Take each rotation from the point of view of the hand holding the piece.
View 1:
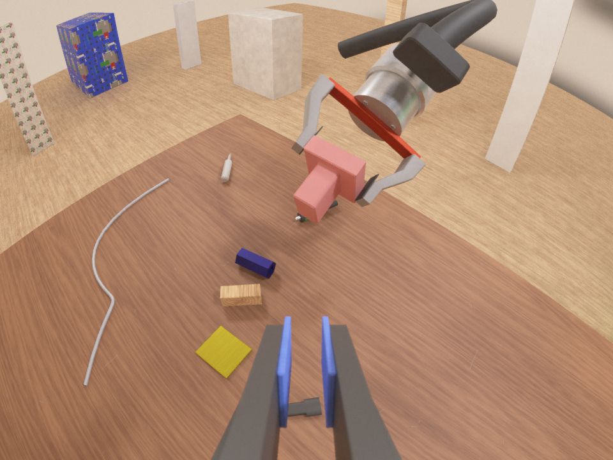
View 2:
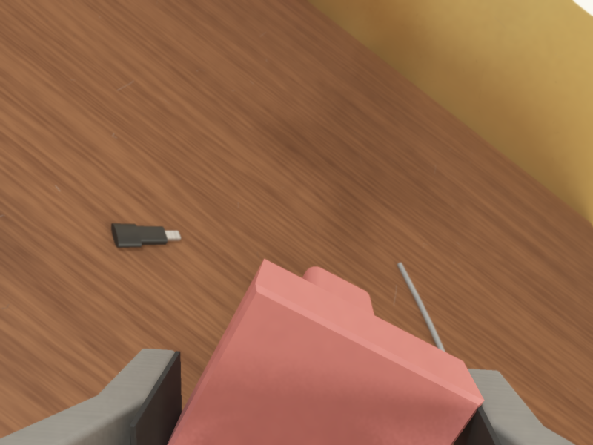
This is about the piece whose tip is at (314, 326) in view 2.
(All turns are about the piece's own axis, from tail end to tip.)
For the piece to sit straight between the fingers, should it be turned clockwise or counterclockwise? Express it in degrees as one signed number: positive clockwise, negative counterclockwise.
-26
